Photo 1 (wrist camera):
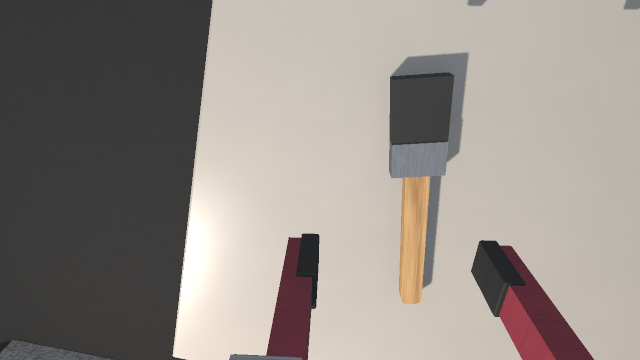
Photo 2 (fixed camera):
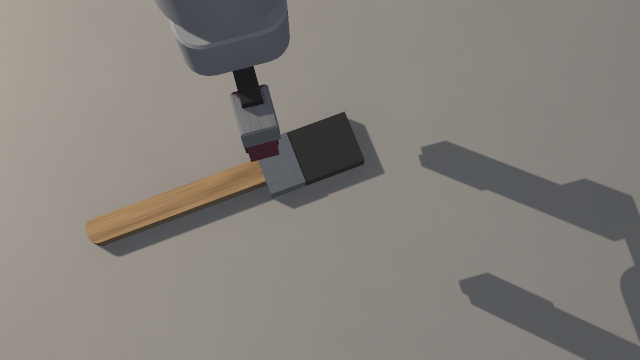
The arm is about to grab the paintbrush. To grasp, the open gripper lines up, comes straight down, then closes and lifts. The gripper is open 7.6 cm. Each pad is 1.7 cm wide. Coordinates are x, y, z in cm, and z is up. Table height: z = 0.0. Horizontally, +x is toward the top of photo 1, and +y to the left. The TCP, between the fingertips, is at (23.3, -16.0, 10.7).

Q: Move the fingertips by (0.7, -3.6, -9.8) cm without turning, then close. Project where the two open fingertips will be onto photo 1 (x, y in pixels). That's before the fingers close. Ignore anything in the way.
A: (373, 159) and (478, 162)

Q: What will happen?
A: It's held firmly, and lifts cleanly.

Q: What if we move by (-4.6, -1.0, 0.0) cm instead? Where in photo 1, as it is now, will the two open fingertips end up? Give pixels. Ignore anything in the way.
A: (337, 317) and (476, 323)

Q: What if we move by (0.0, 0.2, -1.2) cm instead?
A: (316, 235) and (463, 241)
